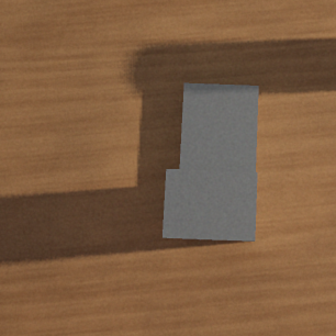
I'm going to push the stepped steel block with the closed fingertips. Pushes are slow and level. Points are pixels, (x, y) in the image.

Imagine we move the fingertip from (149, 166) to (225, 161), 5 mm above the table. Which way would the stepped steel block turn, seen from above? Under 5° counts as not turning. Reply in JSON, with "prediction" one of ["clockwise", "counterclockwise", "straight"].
{"prediction": "clockwise"}
